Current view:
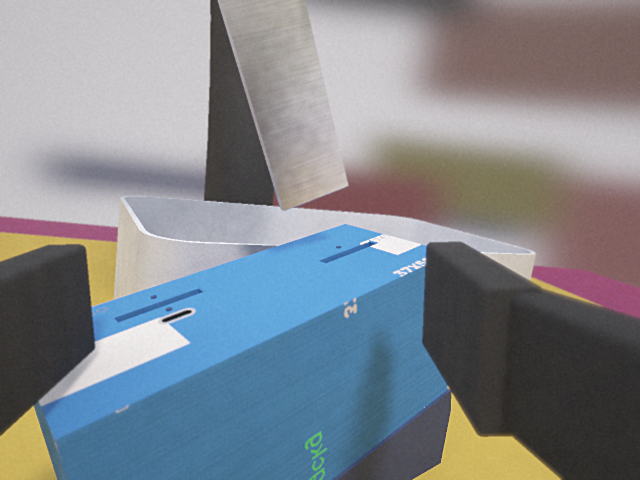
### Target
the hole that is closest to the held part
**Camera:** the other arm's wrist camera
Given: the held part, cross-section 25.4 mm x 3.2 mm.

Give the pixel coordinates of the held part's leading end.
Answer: (315, 197)

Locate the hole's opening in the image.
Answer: (348, 250)

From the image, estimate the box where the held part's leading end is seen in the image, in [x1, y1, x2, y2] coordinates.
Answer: [280, 184, 348, 211]

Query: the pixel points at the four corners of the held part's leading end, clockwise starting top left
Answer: (280, 209), (344, 184), (348, 186), (283, 211)

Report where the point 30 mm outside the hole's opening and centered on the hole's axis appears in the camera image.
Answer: (345, 171)

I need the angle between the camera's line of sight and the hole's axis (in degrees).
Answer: 69°

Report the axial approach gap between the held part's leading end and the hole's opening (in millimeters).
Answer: 22.4 mm

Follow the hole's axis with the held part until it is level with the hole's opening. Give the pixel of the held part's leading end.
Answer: (319, 257)

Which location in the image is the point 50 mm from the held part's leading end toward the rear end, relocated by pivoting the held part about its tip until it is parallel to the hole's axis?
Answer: (304, 42)

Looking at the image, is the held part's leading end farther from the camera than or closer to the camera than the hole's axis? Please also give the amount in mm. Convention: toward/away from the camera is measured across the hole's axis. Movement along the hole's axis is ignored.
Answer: Closer, 5.0 mm

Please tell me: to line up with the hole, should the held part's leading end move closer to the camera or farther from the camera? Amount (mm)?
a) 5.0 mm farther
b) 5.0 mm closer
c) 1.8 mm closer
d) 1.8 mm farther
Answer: a

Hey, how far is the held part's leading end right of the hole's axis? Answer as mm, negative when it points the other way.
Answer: -11.1

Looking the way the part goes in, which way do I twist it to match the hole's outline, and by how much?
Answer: Counterclockwise, 16°

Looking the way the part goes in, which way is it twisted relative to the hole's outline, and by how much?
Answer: Clockwise, 16°

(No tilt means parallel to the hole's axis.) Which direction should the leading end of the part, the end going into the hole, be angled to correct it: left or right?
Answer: left

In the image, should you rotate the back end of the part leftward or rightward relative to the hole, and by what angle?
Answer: Rightward, 10°

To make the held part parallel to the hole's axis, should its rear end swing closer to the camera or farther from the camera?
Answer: Farther

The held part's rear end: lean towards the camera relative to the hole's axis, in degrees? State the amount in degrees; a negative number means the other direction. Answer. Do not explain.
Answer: 5

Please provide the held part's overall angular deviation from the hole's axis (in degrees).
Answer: 11°
